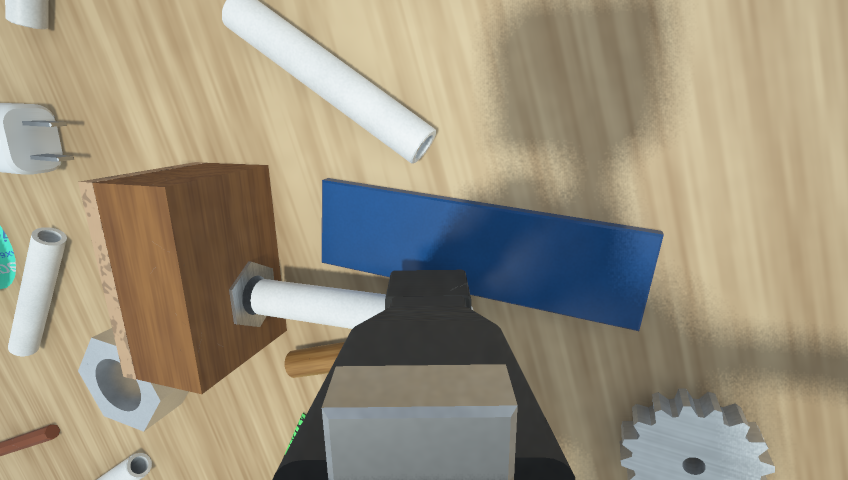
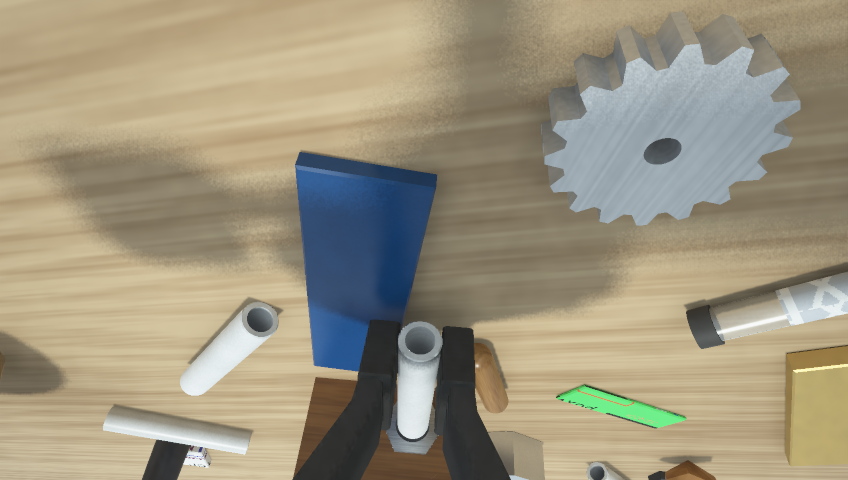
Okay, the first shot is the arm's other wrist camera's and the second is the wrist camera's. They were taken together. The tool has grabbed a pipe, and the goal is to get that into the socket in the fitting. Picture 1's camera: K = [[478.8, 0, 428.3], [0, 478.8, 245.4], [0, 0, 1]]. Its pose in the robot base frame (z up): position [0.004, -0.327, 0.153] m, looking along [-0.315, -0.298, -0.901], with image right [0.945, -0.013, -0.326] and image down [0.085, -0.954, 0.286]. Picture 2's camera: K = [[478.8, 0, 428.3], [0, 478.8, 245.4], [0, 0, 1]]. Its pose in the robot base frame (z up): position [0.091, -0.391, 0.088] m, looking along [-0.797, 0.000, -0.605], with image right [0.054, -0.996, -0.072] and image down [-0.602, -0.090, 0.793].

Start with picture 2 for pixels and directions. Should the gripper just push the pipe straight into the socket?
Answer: Yes. It's lined up and straight, so slide it straight in.
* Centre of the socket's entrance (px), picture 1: (255, 295)
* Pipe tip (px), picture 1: (262, 296)
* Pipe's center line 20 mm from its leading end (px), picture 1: (313, 303)
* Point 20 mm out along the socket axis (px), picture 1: (306, 302)
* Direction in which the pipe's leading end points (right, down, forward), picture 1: [-0.95, -0.08, 0.32]
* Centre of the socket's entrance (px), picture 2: (412, 424)
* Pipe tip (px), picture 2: (413, 422)
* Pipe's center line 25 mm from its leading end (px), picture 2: (415, 400)
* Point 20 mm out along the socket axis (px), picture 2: (414, 407)
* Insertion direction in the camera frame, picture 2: [-0.05, 0.60, 0.80]
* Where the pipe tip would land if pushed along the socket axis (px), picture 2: (412, 425)
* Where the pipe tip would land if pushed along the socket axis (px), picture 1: (255, 295)
